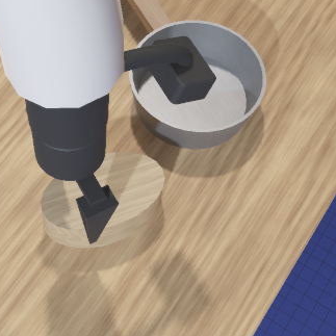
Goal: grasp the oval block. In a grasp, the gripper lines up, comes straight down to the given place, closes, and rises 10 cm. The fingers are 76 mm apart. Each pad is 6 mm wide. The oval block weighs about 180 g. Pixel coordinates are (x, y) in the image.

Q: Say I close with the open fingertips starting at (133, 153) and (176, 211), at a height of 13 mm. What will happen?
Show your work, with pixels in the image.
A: Way in: clear.
The fingers overlap it by 28 mm from their tips.
They meet a corner or a slope.
That's too steep for friction to hold.
Answer: It slips out as the fingers close.
